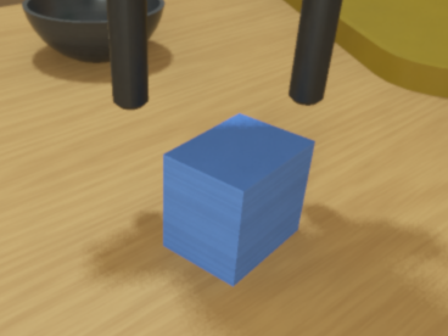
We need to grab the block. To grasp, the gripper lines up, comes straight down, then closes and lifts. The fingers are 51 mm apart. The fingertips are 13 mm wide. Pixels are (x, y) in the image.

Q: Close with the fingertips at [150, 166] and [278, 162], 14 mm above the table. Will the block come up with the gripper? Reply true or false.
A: false
